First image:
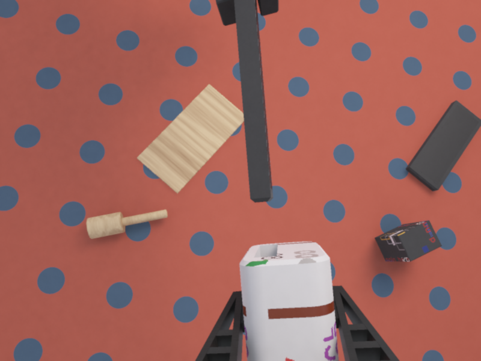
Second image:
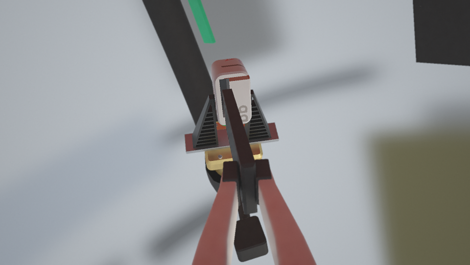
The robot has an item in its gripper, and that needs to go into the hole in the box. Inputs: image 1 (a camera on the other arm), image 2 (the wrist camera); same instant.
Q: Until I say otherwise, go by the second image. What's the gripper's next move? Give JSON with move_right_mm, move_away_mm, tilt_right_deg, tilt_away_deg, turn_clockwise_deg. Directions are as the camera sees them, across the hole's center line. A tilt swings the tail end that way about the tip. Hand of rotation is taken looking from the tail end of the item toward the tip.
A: {"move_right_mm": 0.0, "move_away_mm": 0.0, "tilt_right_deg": 0, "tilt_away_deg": 0, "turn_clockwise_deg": 0}
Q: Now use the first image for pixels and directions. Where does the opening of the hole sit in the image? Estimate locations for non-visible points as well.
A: [267, 250]
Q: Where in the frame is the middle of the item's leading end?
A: [263, 201]
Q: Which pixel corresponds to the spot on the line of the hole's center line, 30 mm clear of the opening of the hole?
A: [261, 175]
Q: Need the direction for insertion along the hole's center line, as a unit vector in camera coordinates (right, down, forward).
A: [0.08, 1.00, -0.04]
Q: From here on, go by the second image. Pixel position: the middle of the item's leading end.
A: [228, 108]
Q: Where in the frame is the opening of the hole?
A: [225, 98]
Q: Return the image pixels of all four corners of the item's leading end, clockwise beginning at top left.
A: [223, 90], [229, 89], [232, 125], [227, 126]
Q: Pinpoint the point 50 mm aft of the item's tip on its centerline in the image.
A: [237, 143]
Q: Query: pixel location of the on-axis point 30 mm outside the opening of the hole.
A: [230, 115]
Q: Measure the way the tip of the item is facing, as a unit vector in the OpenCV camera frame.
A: [-0.14, -0.52, 0.84]
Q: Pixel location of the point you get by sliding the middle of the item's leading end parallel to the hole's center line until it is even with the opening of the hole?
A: [226, 98]
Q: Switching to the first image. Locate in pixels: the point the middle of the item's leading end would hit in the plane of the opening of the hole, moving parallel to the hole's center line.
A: [267, 250]
